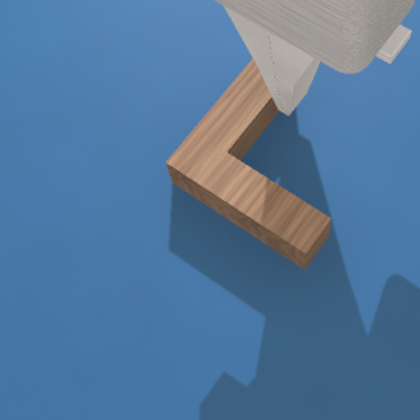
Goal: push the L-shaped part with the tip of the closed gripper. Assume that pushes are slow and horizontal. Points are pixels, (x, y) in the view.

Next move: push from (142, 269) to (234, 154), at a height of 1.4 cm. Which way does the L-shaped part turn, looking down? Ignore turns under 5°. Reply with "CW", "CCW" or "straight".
CW
